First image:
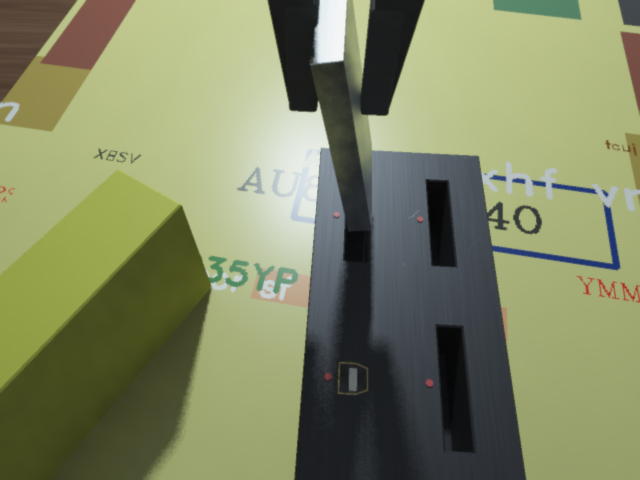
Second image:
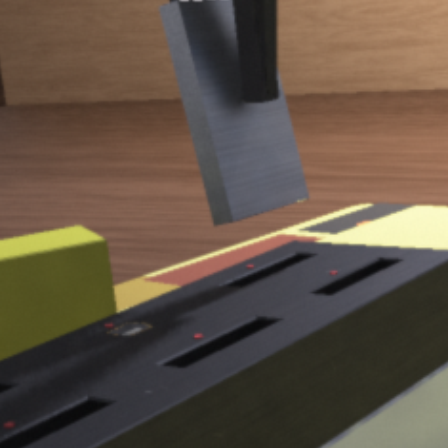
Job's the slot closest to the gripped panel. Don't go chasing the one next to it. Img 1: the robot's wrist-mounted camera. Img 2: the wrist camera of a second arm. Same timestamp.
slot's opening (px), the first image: (357, 216)
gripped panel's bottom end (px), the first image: (360, 186)
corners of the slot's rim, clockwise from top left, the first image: (347, 175), (368, 177), (367, 261), (344, 259)
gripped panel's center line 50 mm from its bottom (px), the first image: (336, 47)
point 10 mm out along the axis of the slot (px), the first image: (359, 198)
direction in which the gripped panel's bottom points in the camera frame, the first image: [0.18, 0.56, 0.81]
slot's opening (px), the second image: (270, 268)
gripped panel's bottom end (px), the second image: (263, 211)
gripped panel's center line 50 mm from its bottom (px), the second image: (218, 31)
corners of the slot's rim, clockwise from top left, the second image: (219, 284), (295, 252), (316, 254), (241, 286)
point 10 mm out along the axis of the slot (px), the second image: (266, 233)
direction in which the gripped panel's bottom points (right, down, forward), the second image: [0.24, 0.97, 0.09]
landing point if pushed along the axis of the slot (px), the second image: (270, 268)
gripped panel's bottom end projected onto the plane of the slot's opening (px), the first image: (357, 216)
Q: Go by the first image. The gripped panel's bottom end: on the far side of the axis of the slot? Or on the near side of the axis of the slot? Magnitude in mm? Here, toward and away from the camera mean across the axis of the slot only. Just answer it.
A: 0.0 mm
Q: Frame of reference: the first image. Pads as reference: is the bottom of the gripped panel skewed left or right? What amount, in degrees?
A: right, 11.0°
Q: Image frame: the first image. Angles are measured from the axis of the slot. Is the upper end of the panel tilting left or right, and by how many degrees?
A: Left, 11.1 degrees
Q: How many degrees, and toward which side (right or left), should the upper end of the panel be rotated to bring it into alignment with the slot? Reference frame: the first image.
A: 11.1° to the right
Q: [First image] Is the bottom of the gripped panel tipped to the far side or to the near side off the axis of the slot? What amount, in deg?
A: near side, 0.8°
